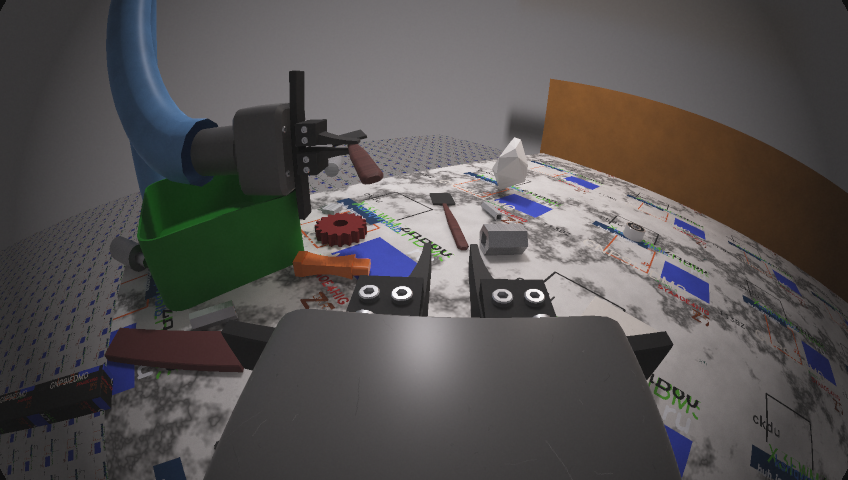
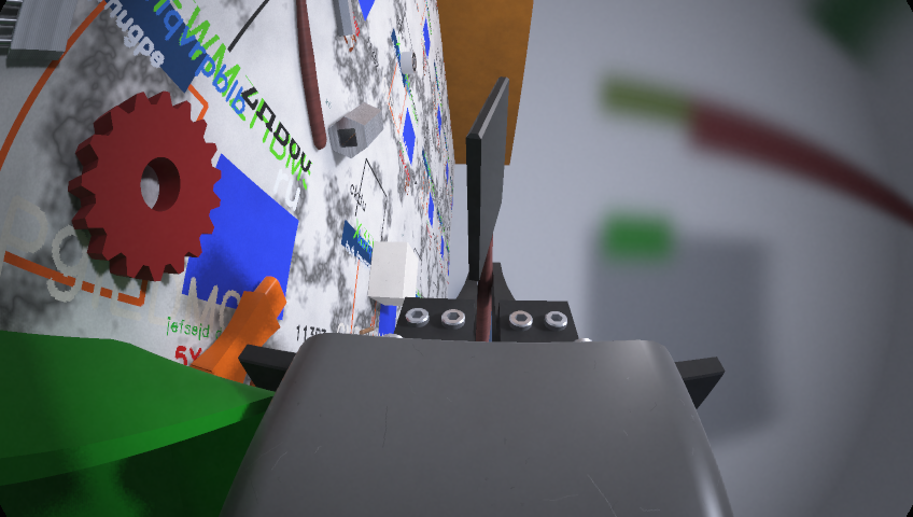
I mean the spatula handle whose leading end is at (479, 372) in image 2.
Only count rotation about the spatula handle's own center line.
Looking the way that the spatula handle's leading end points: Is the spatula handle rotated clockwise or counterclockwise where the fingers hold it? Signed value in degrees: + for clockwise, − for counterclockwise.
+12

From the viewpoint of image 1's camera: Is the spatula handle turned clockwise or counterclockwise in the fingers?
Counterclockwise
